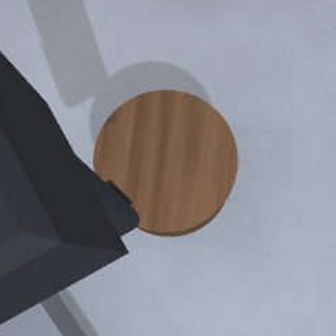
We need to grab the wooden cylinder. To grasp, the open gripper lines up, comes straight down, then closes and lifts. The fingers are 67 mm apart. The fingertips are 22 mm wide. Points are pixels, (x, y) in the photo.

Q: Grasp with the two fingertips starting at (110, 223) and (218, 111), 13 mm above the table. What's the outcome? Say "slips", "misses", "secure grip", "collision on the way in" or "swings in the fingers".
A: secure grip
